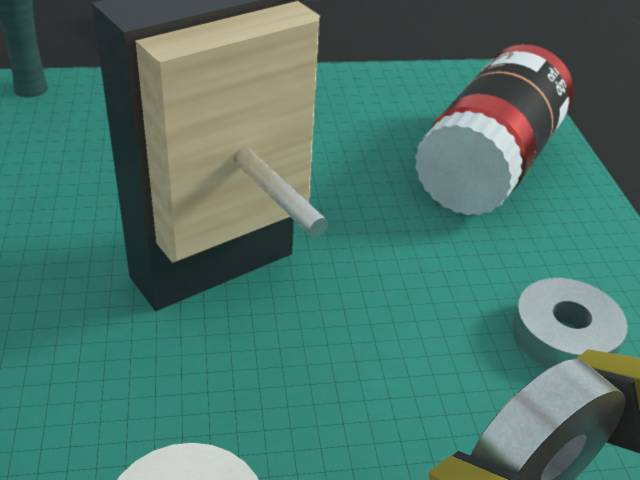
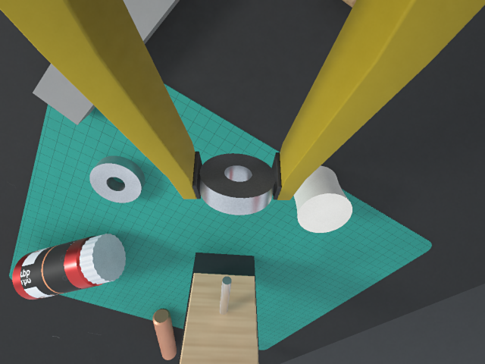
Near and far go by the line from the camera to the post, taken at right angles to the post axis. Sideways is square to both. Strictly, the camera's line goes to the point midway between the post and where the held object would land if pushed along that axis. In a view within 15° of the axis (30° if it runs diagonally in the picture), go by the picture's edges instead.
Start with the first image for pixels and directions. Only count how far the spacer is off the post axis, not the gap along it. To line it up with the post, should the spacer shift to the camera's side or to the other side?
the camera's side
